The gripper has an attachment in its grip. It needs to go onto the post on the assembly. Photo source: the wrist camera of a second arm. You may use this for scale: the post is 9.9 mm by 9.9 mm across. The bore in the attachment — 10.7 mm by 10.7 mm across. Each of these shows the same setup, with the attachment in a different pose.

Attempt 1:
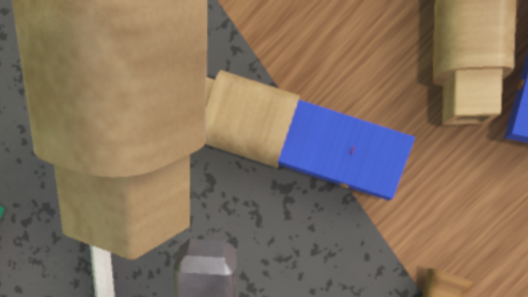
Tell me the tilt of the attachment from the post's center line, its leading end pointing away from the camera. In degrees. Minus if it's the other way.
0
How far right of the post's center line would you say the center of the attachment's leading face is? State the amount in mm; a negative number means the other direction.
-12.8
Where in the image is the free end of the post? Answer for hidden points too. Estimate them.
x=206, y=248

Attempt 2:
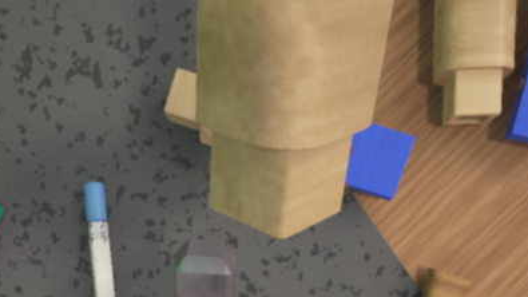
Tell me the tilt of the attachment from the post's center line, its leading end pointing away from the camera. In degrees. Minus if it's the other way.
0
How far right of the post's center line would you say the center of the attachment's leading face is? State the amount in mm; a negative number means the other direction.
+10.8
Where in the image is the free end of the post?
x=206, y=248

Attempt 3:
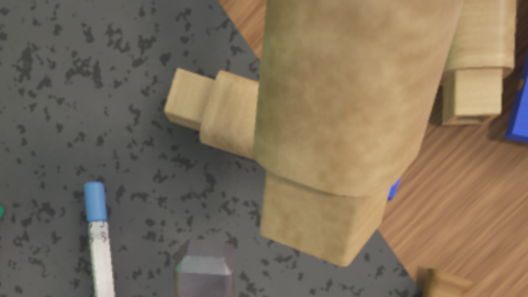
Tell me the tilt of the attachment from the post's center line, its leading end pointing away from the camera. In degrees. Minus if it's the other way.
+9
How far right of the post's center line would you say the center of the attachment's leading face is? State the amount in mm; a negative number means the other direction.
+18.5
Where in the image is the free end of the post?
x=206, y=248

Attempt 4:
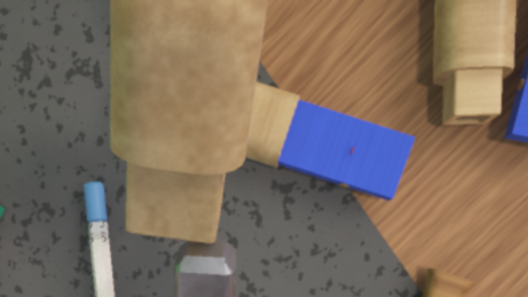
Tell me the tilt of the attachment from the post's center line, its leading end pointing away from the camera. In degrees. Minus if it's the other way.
+4
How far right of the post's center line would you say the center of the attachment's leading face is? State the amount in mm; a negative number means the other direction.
-5.2
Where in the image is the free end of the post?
x=206, y=248

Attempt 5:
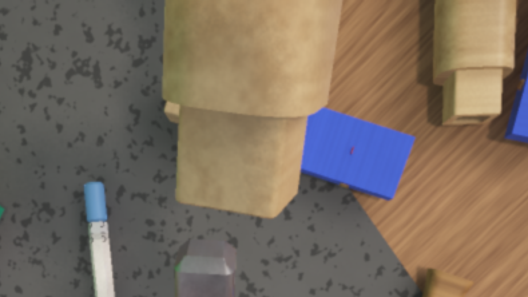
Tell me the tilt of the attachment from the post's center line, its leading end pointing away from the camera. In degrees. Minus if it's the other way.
-7
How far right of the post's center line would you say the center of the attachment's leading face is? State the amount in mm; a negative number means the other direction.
+4.9
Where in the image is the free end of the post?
x=206, y=248

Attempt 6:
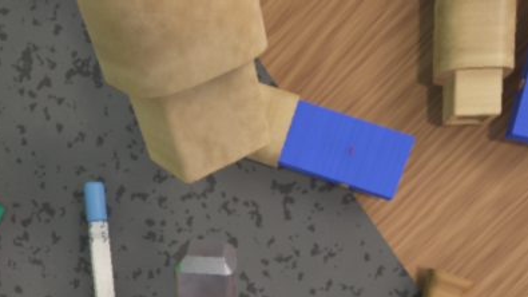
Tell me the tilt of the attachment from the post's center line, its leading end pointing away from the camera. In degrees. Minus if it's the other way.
+4
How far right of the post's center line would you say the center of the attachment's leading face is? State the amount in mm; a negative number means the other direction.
+0.3
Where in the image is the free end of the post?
x=206, y=248

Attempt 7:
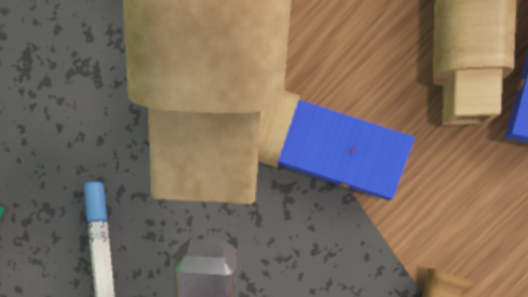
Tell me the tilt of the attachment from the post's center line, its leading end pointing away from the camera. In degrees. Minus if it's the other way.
0
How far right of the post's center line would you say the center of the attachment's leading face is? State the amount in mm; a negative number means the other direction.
0.0
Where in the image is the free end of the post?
x=206, y=248

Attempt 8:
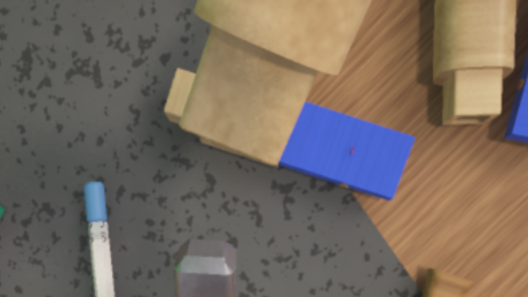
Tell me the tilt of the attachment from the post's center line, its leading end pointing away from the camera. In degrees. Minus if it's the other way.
-4
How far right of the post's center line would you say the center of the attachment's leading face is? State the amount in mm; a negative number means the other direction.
+3.4
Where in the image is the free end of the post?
x=206, y=248
